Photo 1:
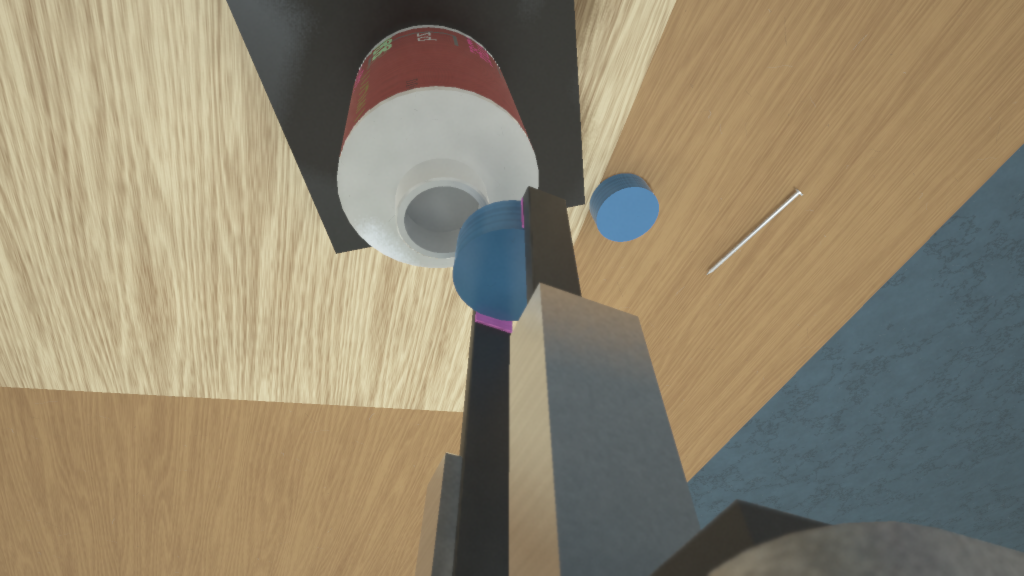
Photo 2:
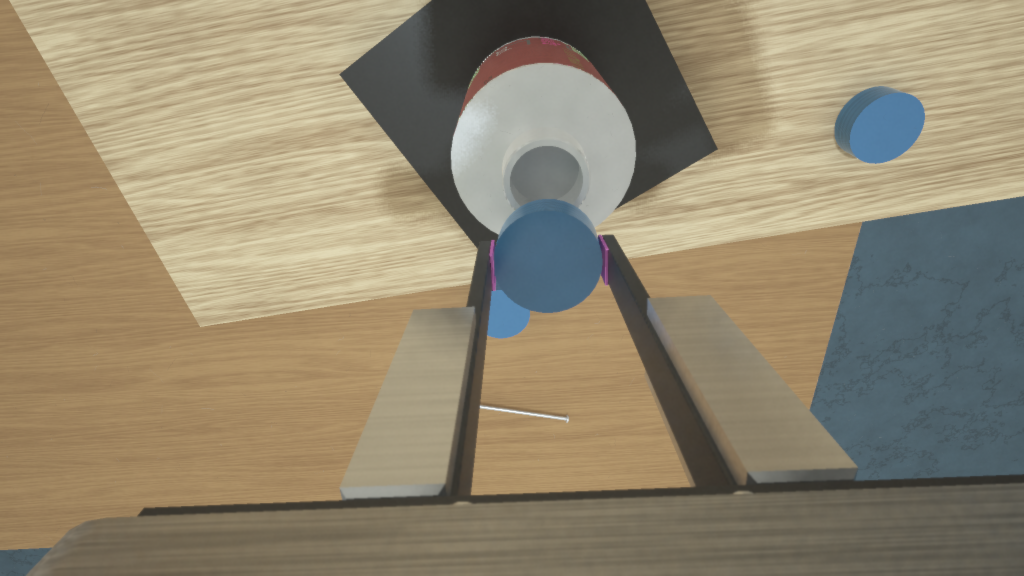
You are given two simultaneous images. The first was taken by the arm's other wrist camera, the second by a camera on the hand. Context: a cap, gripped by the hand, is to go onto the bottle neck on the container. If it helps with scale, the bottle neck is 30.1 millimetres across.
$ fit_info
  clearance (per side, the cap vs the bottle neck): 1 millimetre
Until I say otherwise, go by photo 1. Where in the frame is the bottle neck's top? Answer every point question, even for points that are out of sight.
[444, 221]

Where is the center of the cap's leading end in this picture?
[512, 247]

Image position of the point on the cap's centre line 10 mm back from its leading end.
[511, 266]

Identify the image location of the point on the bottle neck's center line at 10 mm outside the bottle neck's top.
[446, 239]

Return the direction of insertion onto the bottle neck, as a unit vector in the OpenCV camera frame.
[-0.15, -0.63, 0.76]

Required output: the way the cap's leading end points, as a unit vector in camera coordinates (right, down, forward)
[0.02, -0.64, 0.77]

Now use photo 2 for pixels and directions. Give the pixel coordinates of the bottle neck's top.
[546, 181]

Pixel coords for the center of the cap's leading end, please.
[547, 248]

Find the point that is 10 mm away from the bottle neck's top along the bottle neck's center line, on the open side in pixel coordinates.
[548, 192]

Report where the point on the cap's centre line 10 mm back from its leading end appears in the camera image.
[547, 257]

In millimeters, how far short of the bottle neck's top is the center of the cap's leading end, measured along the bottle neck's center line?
4.4 mm

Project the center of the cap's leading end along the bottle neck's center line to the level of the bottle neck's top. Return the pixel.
[546, 242]

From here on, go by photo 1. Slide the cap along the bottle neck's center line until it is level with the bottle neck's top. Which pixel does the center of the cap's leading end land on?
[510, 239]

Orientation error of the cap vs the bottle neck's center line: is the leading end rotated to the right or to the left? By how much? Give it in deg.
Right, 9 deg

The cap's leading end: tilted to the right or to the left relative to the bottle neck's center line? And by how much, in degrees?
Right, 9 deg

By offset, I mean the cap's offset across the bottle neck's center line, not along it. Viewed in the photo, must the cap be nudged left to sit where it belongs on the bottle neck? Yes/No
Yes

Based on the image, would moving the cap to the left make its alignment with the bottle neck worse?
No

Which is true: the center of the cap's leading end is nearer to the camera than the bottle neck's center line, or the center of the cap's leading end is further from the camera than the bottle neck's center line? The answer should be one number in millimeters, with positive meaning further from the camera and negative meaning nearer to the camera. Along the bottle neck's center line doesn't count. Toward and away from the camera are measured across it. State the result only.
11.5
